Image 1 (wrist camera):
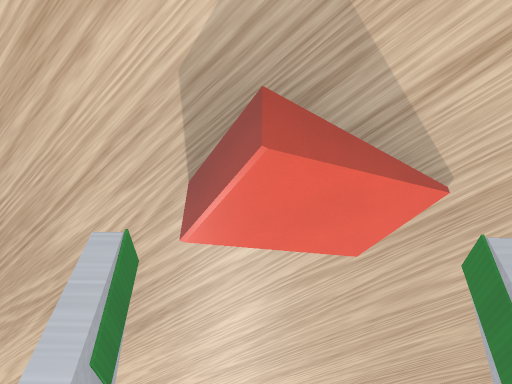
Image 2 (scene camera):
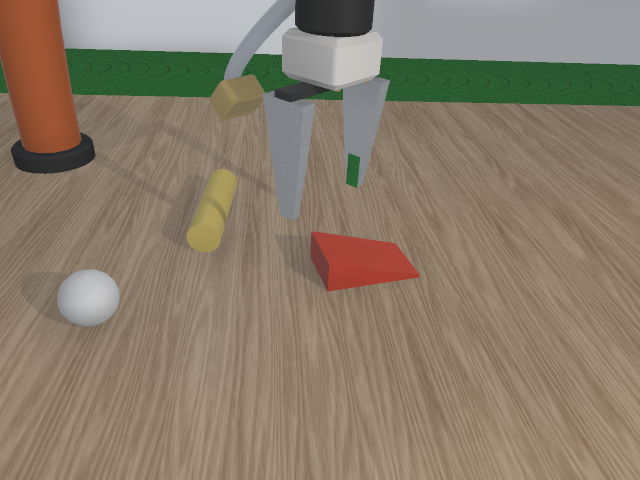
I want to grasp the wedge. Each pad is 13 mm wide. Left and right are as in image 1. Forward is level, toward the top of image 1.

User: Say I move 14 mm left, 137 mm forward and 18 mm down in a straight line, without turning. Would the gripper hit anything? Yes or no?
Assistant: No
